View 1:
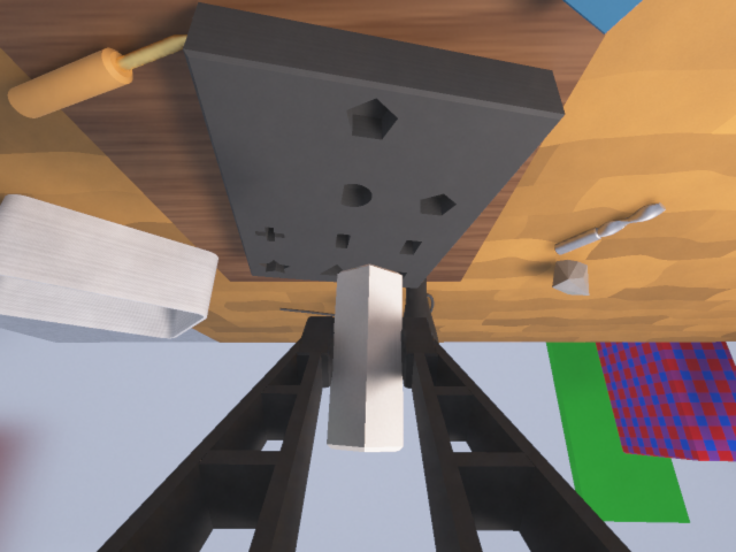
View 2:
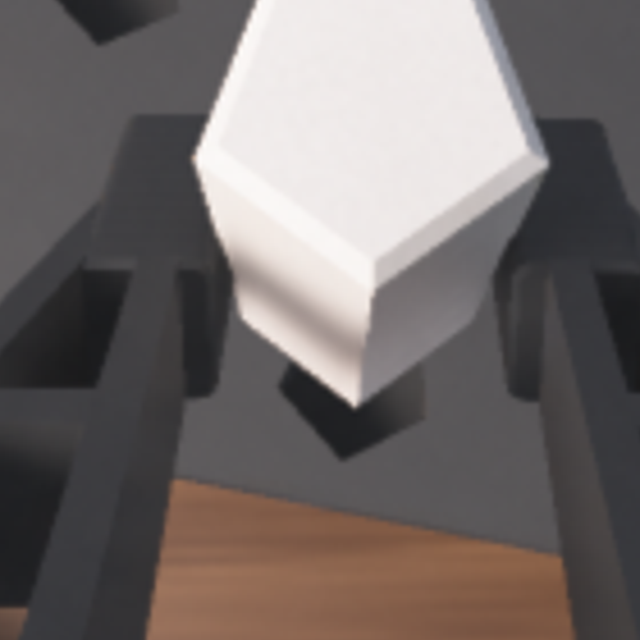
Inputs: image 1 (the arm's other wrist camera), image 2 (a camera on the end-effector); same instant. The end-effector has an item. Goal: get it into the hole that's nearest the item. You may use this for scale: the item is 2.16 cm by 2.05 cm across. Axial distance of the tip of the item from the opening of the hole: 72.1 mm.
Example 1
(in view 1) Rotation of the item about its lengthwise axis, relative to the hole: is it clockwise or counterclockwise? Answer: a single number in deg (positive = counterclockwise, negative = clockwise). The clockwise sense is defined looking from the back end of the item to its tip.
10

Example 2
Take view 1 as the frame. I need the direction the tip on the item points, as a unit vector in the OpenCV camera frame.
[0.03, -0.93, 0.37]

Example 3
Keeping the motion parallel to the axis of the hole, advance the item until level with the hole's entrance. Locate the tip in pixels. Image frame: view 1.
(370, 121)

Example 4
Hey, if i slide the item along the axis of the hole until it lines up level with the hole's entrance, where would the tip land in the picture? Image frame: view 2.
(358, 377)

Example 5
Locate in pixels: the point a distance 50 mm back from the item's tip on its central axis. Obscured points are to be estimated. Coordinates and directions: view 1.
(365, 433)

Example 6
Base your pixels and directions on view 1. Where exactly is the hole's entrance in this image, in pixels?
(370, 121)

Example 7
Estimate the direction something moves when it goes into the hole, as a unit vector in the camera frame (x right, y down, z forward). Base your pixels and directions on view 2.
[0.00, 0.40, 0.92]

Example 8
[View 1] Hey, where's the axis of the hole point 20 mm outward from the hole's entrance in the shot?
(370, 157)

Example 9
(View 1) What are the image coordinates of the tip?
(369, 275)

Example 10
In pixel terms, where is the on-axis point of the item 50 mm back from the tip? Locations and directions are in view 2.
(371, 122)

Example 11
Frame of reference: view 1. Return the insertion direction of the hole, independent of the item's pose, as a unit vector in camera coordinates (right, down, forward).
[0.01, -0.92, 0.40]

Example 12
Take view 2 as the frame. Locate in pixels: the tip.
(357, 285)

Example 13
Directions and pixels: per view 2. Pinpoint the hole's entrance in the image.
(357, 376)

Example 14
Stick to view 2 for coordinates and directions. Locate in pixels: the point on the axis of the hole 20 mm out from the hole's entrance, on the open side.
(356, 358)

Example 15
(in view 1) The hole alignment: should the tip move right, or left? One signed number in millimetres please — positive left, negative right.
-0.2
